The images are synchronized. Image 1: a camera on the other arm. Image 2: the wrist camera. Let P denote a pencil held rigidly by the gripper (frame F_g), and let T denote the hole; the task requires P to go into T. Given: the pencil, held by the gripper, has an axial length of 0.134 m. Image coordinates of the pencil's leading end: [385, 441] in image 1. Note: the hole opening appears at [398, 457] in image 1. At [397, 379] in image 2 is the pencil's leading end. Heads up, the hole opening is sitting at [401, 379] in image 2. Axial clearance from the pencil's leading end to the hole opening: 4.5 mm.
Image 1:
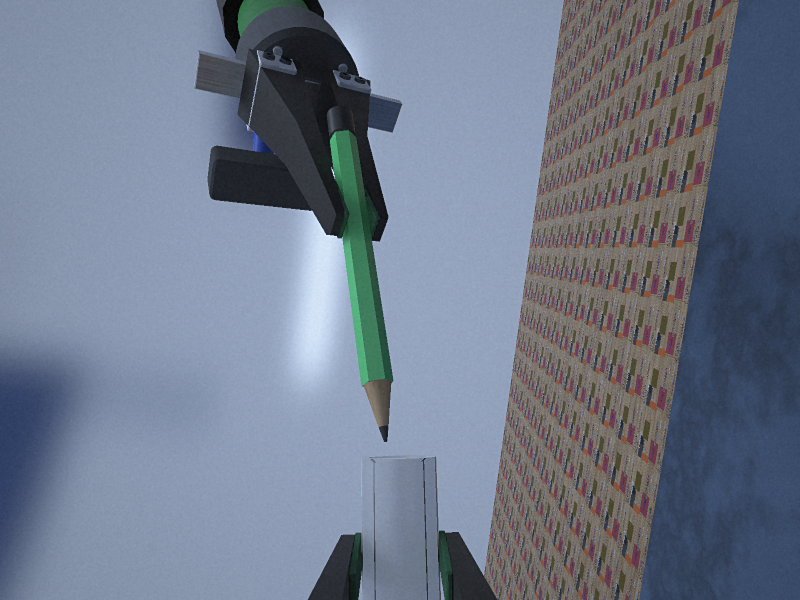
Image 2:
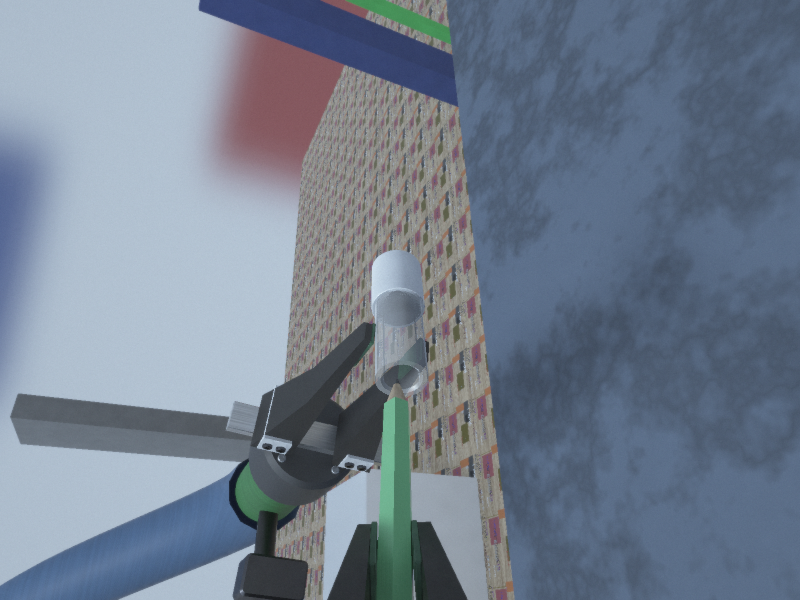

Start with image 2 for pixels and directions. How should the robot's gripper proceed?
Tilt the pencil's tail end 13.9 deg away from the camera, pivoting on its leading end. Shift the pencil 2.0 mm right and 4.8 mm away from the camera. Then guide it straight in.
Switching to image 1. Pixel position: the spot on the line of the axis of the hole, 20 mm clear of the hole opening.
[397, 390]
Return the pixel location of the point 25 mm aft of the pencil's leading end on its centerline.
[374, 365]
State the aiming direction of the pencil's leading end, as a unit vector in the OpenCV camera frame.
[0.15, 0.90, -0.41]
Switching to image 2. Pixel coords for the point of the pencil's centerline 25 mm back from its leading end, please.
[396, 418]
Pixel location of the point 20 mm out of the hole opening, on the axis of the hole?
[403, 417]
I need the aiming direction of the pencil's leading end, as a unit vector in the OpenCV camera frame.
[0.00, -0.44, 0.90]
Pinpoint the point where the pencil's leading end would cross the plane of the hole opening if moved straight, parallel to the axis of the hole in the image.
[396, 371]
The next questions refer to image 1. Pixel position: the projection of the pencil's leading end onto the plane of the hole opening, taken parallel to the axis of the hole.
[385, 456]
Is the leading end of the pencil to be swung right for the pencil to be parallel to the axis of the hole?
no
